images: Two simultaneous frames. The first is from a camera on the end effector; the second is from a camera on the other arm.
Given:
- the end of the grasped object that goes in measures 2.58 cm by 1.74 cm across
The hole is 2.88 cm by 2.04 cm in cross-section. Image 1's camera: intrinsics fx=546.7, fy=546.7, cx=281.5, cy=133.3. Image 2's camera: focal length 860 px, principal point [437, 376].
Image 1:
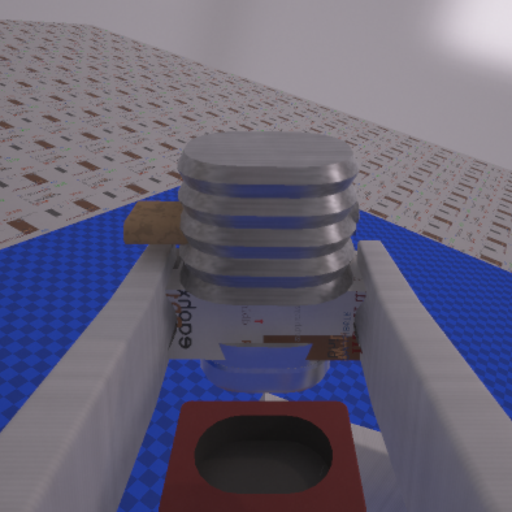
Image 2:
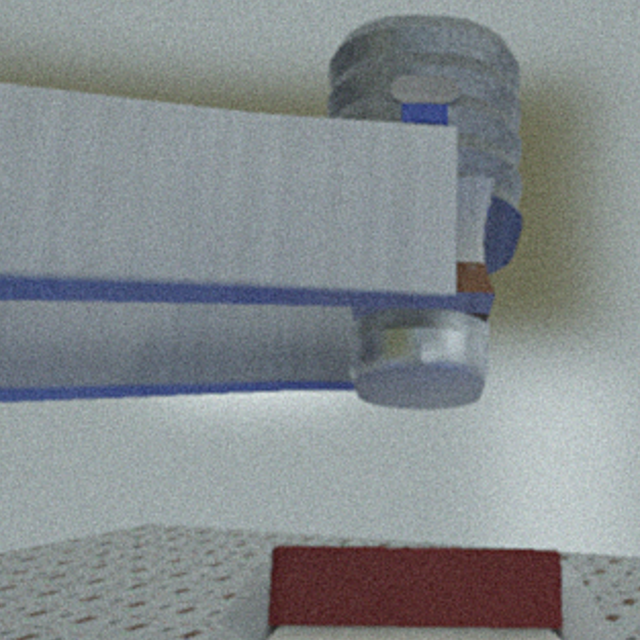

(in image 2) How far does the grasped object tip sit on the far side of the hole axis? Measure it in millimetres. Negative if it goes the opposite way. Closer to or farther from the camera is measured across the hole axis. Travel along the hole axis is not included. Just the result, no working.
0.0
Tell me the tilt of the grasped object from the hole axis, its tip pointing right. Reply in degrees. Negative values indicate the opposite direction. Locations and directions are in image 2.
0
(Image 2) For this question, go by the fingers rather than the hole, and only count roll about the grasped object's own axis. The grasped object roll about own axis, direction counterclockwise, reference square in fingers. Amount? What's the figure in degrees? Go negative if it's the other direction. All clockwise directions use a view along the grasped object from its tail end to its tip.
0
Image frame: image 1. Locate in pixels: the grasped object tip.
[265, 364]
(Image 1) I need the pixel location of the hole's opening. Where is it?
[263, 451]
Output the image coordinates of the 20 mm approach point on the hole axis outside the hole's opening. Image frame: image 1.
[265, 367]
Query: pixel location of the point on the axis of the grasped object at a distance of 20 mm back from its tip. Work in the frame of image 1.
[266, 272]
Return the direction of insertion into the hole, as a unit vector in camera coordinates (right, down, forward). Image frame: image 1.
[-0.02, 0.97, 0.24]
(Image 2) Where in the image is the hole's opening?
[416, 554]
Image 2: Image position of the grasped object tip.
[419, 390]
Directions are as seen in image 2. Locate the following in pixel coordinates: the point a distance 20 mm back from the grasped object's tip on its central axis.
[421, 246]
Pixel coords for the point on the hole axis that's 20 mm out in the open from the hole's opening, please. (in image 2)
[419, 396]
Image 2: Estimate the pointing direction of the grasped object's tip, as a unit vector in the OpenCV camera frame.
[-0.01, 0.97, -0.24]
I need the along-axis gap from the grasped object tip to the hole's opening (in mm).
20.8 mm
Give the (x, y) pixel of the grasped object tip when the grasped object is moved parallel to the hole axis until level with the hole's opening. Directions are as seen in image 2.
[416, 554]
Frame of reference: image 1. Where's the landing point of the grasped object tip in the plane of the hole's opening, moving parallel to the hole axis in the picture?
[263, 451]
